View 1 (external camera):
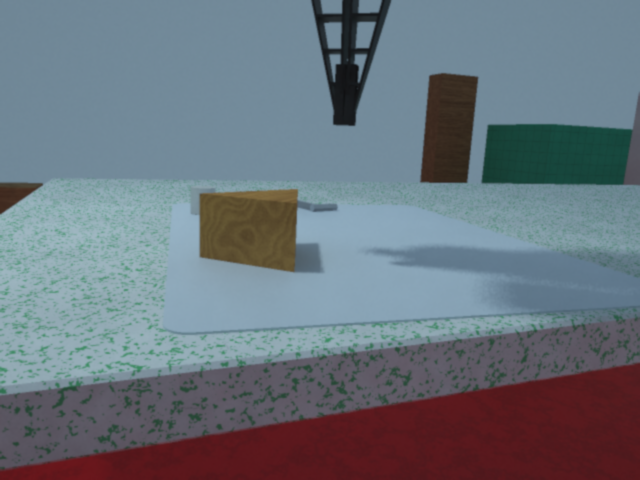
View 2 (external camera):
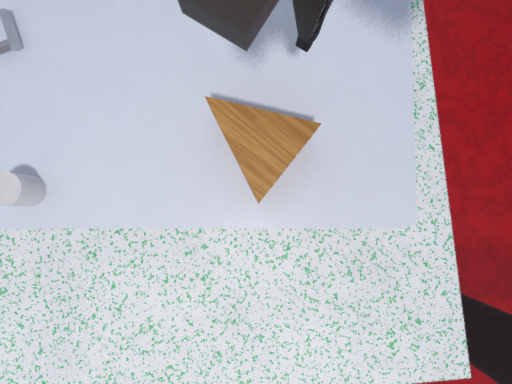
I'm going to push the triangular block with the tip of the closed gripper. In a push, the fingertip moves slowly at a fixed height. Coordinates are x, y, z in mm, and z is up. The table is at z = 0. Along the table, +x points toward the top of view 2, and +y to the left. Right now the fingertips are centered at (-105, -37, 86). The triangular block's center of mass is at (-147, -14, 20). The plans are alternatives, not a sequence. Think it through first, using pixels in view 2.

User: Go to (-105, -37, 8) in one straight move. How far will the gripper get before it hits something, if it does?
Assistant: Path of the gripper's tip: (307, 39) to (290, 95)
Height above the table: 86 mm to 8 mm
Nothing is in the way.
Answer: All the way

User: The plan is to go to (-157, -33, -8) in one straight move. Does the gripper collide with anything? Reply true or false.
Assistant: Path of the gripper's tip: (307, 39) to (283, 165)
Height above the table: 86 mm to -8 mm
After 52 mm, a finger hits the triangular block at (287, 115).
Answer: true

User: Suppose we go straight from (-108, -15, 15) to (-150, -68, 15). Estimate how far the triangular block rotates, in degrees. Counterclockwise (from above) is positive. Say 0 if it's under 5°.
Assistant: Center of mass: (261, 146)
Path: (262, 96) to (334, 151)
Looking along the push, its line passes 32 mm left of the center of mass.
Pushing on the left turns it clockwise.
Answer: -18

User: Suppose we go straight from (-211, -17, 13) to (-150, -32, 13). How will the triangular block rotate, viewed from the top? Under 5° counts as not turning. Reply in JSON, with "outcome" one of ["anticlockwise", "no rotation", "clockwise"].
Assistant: Center of mass: (261, 146)
Path: (265, 235) to (285, 151)
Looking along the push, its line passes 18 mm right of the center of mass.
Pushing on the right turns it counterclockwise.
Answer: {"outcome": "anticlockwise"}

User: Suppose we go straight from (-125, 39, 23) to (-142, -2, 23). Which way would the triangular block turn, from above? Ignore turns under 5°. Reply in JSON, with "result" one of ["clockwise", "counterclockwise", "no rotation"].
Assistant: Center of mass: (261, 146)
Path: (187, 114) to (244, 139)
The line of the push goes through the center of mass.
The fingertip meets that side 50° from head-on, so it slides along it, and the force ends up left of the center of mass.
That turns it clockwise.
Answer: {"result": "clockwise"}

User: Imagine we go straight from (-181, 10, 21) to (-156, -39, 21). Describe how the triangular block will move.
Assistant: Center of mass: (261, 146)
Path: (227, 193) to (296, 158)
Looking along the push, its line passes 19 mm right of the center of mass.
Pushing on the right turns it counterclockwise.
Answer: It slides, and turns counterclockwise by about 60° (seen from above).

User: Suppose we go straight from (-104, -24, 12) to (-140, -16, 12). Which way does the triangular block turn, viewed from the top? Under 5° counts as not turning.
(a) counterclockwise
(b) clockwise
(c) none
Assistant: Center of mass: (261, 146)
Path: (274, 93) to (263, 138)
The line of the push goes through the center of mass.
That leaves almost no lever to turn it.
Answer: c
